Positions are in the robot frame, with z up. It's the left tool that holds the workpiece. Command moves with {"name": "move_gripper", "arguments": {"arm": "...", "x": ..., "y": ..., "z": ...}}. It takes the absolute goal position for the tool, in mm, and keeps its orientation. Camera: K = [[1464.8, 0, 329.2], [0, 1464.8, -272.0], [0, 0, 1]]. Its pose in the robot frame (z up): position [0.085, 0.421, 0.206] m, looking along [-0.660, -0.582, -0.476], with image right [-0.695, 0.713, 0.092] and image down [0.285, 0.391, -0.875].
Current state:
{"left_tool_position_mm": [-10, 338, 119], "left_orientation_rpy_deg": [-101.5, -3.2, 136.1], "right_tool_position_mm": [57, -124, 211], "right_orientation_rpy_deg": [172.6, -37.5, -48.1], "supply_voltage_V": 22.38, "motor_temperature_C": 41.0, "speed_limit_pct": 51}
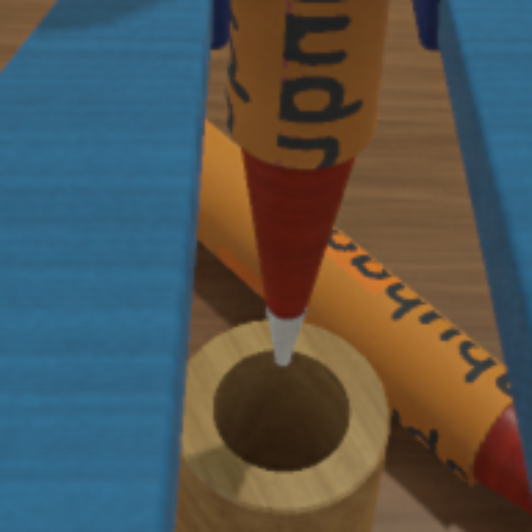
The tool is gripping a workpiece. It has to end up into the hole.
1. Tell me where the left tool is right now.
[-10, 338, 119]
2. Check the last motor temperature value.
41.0 C
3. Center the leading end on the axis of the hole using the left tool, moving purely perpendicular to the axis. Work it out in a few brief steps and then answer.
Now at [-10, 338, 119]
Move by [-1, 0, 0]
x: -10 - 1 = -11
y: 338 + 0 = 338
z: 119 + 0 = 119
Final answer: {"name": "move_gripper", "arguments": {"arm": "left", "x": -11, "y": 338, "z": 119}}
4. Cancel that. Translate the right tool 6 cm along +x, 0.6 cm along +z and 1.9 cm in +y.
{"name": "move_gripper", "arguments": {"arm": "right", "x": 117, "y": -105, "z": 217}}
